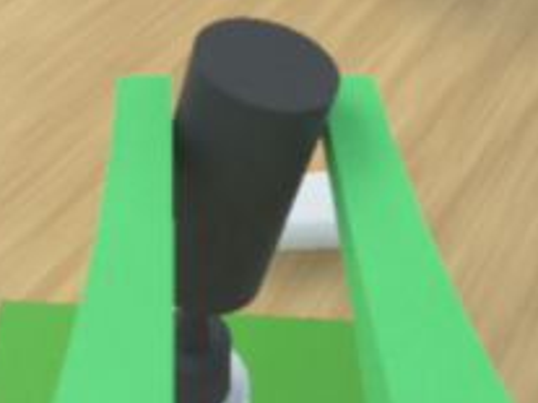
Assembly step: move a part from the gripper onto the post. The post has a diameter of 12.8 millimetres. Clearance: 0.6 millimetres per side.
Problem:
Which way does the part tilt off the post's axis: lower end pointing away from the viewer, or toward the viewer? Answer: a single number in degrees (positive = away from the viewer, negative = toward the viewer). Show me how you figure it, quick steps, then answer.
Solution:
If it were straight, the part would be seen about 42° from end-on
It's seen about 44° from end-on
Its back end leans 44 - 42 = 2° away from the viewer, so its lower end points toward the viewer
So: -2
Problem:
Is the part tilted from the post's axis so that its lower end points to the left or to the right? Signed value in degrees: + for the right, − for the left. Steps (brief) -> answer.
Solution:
Lower end at [199, 265]
30 mm back along its center line: [255, 96]
If it were straight, that would be at [213, 92]
The difference has a component of 42.7 px to the right
At about 8.4 px/mm, that's 42.7 / 8.4 = 5.1 mm
Its back end leans asin(5.1 / 30) = 10° that way, so its lower end points to the left
So: -10
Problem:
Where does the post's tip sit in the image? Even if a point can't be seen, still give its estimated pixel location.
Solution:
[194, 307]
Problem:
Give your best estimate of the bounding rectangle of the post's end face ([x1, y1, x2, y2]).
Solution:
[181, 297, 208, 318]
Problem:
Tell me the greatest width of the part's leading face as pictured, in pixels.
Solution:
130 px
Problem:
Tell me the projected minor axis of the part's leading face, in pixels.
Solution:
94 px
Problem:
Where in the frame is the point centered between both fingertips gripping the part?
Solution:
[244, 87]
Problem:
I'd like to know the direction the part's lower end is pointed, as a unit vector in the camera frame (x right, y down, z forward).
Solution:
[-0.21, 0.79, 0.58]
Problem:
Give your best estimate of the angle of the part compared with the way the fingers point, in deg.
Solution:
90°
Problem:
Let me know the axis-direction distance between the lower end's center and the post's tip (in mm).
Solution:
8.6 mm
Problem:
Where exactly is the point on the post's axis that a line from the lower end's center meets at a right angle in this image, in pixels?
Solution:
[198, 266]
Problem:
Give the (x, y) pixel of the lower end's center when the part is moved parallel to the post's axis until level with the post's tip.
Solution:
[196, 306]
